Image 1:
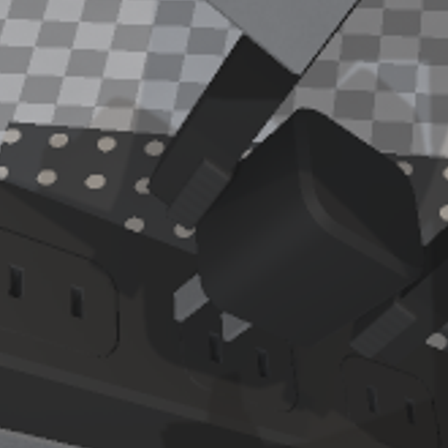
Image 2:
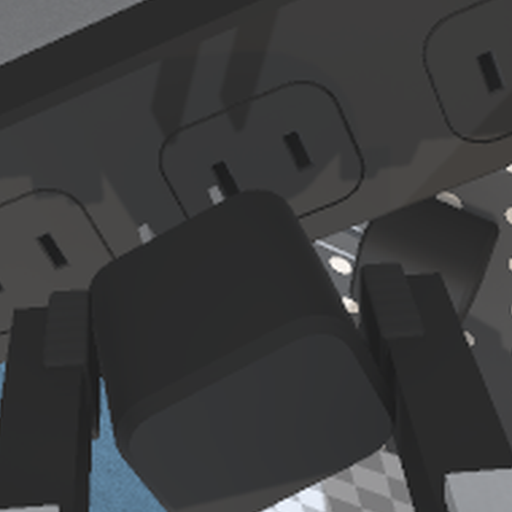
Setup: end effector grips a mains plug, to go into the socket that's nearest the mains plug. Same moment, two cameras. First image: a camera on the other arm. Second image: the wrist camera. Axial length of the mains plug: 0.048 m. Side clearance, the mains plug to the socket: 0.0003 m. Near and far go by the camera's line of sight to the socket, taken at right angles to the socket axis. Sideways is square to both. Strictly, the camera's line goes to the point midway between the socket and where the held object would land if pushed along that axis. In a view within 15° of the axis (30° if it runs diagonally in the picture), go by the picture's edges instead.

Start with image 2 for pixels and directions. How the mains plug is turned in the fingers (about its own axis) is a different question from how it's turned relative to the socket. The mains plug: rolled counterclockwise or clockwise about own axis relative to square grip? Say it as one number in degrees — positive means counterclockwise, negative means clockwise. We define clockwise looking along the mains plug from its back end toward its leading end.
22

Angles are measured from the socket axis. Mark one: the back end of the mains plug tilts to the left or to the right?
right

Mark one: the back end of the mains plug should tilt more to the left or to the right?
left

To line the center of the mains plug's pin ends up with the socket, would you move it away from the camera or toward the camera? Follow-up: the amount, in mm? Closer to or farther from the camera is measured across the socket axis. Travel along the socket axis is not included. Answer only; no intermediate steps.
toward, 3.8 mm

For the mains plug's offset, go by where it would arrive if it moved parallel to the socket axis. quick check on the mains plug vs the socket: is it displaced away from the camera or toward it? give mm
away from the camera, 3.8 mm
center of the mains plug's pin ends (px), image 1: [200, 318]
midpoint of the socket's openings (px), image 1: [239, 355]
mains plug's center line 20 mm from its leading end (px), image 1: [263, 270]
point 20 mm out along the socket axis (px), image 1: [290, 303]
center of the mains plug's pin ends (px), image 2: [185, 219]
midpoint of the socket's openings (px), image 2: [262, 166]
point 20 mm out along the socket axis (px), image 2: [276, 237]
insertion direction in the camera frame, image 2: [-0.02, -0.49, 0.87]
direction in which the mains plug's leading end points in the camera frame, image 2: [-0.17, -0.48, 0.86]
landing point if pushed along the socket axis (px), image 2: [183, 196]
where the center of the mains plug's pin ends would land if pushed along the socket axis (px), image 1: [185, 336]

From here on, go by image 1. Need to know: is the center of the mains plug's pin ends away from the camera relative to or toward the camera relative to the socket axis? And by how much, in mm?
toward, 7.9 mm
